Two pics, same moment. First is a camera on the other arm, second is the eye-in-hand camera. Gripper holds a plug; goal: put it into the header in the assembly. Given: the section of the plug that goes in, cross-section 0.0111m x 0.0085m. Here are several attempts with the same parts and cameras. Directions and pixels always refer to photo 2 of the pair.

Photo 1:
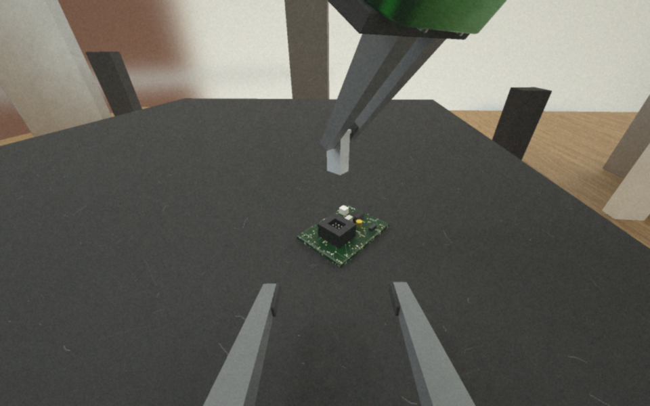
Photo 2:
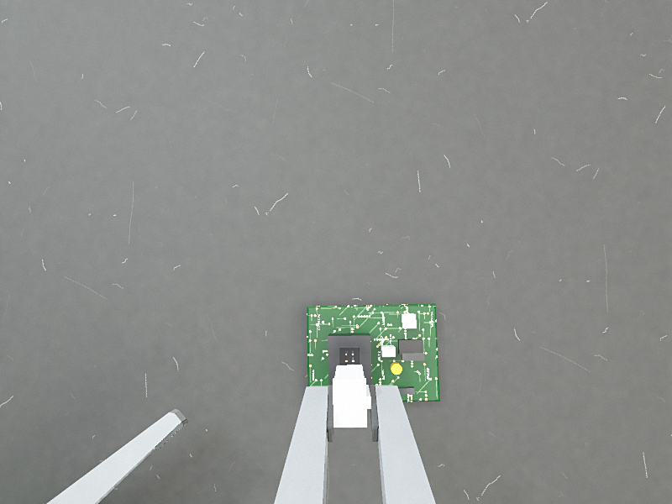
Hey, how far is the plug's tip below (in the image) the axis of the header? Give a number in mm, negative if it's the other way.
0.0

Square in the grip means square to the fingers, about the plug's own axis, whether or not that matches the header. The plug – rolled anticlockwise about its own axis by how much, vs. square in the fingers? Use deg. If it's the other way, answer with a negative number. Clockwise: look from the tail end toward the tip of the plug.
0
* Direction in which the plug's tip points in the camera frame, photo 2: [0.03, 0.10, 0.99]

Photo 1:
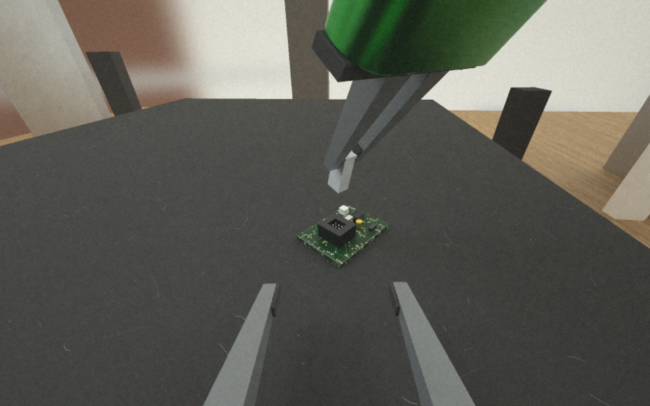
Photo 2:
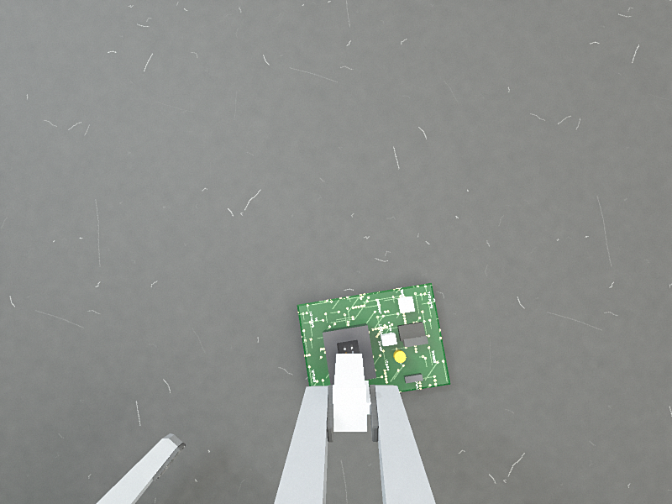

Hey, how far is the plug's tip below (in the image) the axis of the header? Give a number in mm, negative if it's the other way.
0.0

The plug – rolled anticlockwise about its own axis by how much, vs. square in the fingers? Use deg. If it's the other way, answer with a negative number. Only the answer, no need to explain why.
0
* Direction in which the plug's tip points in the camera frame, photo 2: [0.03, -0.13, 0.99]

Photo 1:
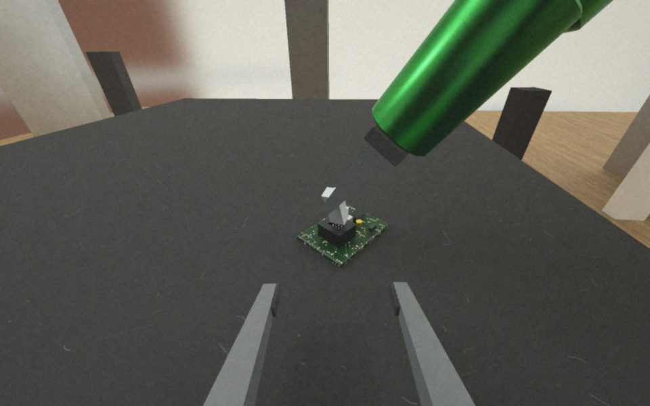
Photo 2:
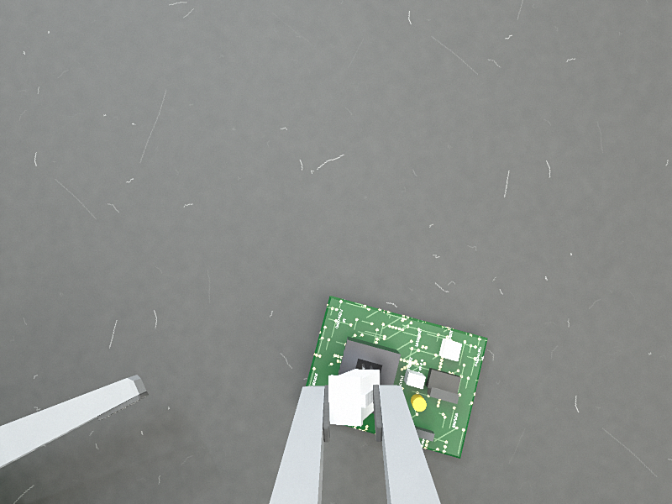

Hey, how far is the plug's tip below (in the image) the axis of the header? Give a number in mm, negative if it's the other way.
+1.9

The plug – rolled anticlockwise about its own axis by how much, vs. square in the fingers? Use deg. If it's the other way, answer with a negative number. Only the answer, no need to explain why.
-1
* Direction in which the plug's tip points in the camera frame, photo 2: [0.30, 0.17, 0.94]

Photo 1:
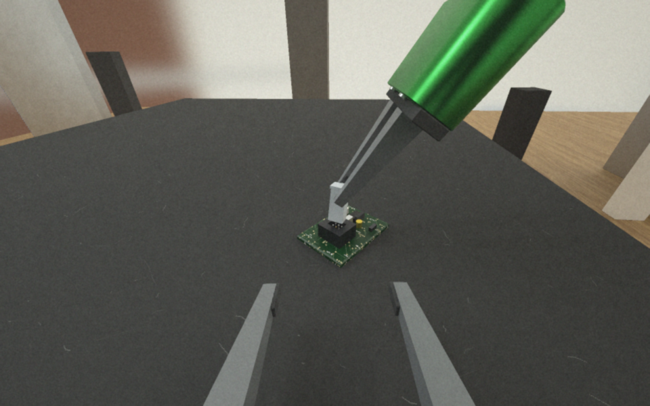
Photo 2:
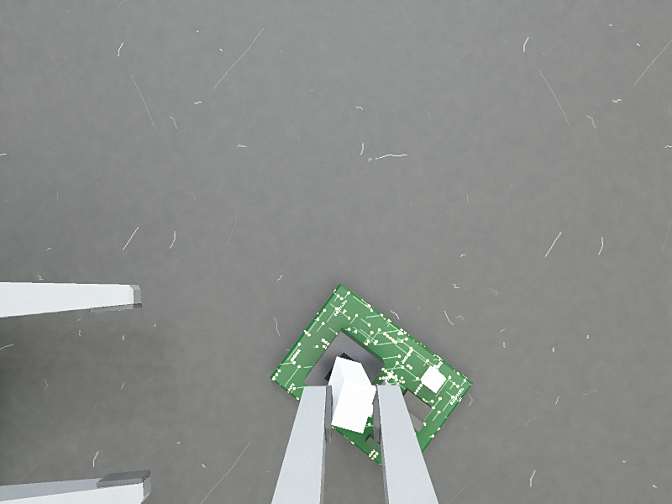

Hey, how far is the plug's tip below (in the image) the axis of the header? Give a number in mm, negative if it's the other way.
0.0

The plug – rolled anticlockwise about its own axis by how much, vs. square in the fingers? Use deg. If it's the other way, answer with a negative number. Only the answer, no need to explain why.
-18
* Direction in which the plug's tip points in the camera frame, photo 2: [-0.08, -0.01, 1.00]
